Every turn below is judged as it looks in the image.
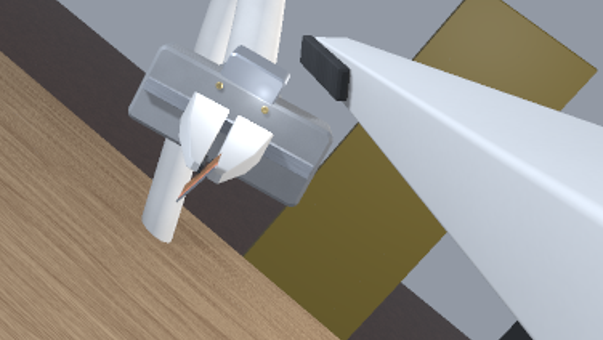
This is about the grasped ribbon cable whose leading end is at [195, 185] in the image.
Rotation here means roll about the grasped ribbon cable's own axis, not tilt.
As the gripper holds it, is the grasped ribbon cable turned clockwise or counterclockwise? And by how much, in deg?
Clockwise, 19°
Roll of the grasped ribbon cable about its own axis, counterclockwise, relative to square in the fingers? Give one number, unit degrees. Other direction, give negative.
-19
